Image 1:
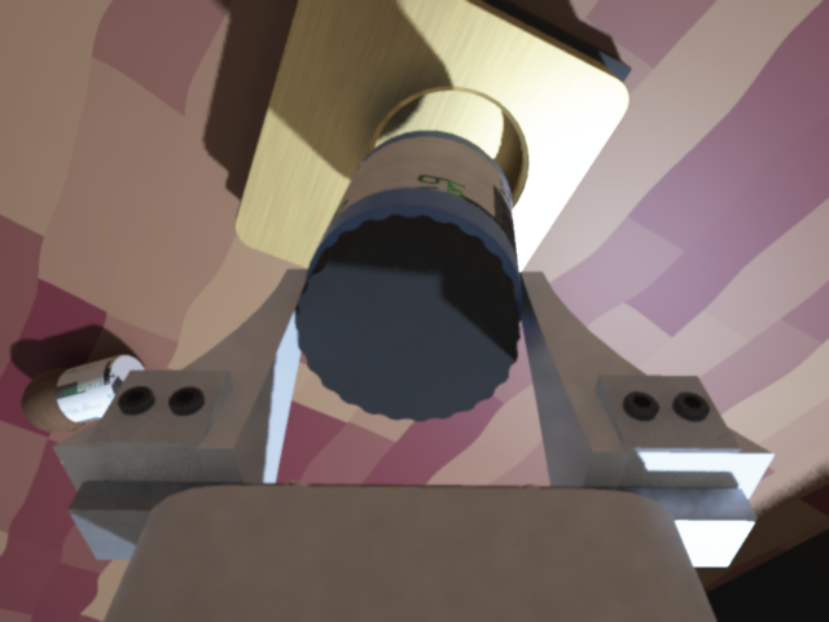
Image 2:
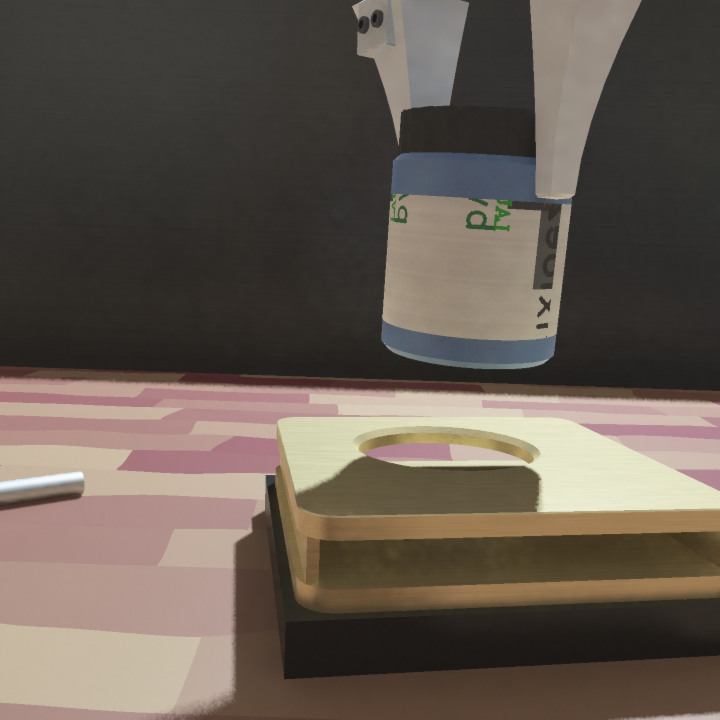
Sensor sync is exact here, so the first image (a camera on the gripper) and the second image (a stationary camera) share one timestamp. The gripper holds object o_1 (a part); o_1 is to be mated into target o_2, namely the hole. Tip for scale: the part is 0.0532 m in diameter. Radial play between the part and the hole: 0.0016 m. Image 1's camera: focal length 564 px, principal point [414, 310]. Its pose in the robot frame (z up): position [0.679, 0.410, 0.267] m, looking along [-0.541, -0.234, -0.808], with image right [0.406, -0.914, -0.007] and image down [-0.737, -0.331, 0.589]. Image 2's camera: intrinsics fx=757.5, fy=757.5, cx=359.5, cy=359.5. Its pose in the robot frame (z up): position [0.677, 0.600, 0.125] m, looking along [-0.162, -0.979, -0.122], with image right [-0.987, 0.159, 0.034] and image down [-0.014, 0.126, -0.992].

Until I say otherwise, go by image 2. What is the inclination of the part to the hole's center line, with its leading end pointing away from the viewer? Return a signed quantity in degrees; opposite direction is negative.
+5
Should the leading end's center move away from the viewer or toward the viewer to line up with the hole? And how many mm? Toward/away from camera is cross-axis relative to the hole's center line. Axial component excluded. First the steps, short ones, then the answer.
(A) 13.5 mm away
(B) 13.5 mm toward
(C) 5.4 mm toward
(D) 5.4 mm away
Image 2: leading end at [465, 351], hole at [445, 445]
Image 1: leading end at [429, 210], hole at [447, 171]
Let g be the gap along the axis, d the offset away from image 2's camera, and s the offset to the right in image 2
s ≈ 5.0 mm
In image 2 it looks 29.7 mm out along the axis: 0.97 g + 0.23 d = 29.7
In image 1 it looks -7.3 mm across the axis (right is positive): 0.66 d - 0.75 s = -7.3
Solving: g = 31.9 mm, d = -5.4 mm
Answer: D
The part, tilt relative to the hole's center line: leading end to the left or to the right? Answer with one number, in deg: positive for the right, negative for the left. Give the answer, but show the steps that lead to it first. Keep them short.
Leading end at [465, 351]
50 mm back along its center line: [480, 186]
If it were straight, that would be at [474, 187]
The difference has a component of 6.4 px to the right
At about 3.36 px/mm, that's 6.4 / 3.36 = 1.9 mm
Its back end leans asin(1.9 / 50) = 2° that way, so its leading end points to the left
Answer: -2
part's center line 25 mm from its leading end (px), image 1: [422, 246]
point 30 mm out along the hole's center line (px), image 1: [451, 206]
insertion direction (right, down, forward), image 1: [0.01, -0.59, 0.81]
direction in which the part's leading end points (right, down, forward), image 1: [0.10, -0.56, 0.82]
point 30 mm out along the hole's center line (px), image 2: [449, 354]
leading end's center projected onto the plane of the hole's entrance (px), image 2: [460, 450]
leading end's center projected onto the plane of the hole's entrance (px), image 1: [428, 171]
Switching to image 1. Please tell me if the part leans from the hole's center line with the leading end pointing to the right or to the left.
right
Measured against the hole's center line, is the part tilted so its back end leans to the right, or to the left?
left
